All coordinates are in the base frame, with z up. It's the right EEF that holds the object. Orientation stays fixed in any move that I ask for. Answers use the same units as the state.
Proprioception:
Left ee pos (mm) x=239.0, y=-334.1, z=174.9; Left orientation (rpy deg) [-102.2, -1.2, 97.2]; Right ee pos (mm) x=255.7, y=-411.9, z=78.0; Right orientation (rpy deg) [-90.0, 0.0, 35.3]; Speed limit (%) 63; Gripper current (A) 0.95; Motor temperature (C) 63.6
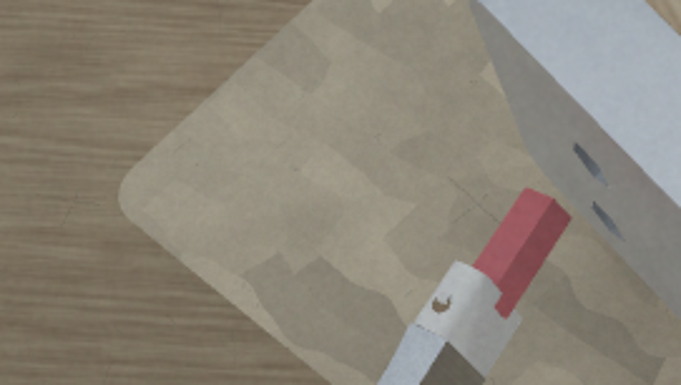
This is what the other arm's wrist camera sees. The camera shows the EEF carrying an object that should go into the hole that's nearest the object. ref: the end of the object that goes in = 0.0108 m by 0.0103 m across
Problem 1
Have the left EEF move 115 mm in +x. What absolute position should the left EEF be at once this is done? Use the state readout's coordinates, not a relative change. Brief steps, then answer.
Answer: Now at x=239.0, y=-334.1, z=174.9
Move by x=115.0, y=0.0, z=0.0
x: 239.0 + 115.0 = 354.0
y: -334.1 + 0.0 = -334.1
z: 174.9 + 0.0 = 174.9
So: x=354.0, y=-334.1, z=174.9
